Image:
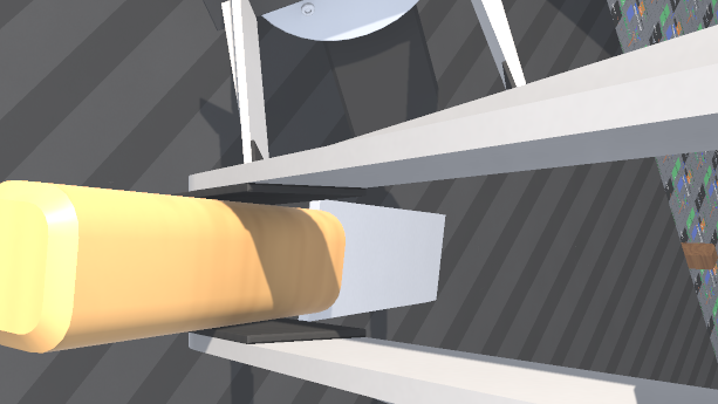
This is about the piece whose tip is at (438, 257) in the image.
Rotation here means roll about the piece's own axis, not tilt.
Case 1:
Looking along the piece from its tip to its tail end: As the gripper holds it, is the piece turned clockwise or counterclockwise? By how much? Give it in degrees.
counterclockwise, 6.3°
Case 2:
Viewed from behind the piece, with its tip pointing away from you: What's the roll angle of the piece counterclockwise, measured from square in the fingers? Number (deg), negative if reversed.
-6.3
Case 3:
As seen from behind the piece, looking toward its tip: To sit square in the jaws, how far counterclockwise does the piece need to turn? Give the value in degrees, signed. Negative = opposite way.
6.3
